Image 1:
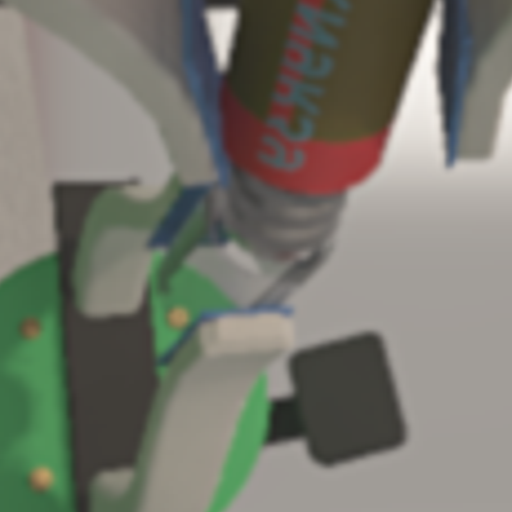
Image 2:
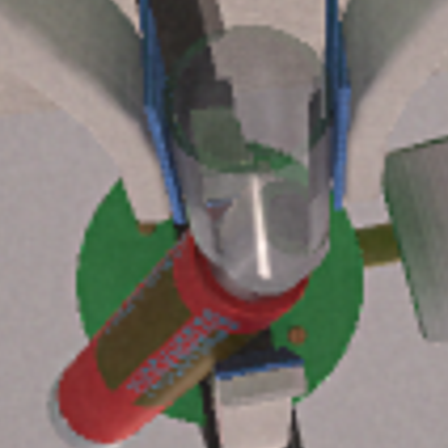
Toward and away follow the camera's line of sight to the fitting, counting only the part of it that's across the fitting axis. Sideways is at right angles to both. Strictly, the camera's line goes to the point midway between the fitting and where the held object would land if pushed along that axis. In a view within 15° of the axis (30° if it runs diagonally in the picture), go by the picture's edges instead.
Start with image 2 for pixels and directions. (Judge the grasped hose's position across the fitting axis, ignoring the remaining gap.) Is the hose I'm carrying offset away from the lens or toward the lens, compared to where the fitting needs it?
It's offset toward the lens.
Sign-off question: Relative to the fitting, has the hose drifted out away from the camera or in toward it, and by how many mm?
In toward the camera, 10.0 mm
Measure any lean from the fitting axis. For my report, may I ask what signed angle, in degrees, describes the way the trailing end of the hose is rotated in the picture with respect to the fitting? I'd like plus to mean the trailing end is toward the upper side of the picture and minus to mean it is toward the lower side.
+17°
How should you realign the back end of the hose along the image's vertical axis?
Tilt it down
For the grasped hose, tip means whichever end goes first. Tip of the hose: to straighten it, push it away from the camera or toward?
Toward
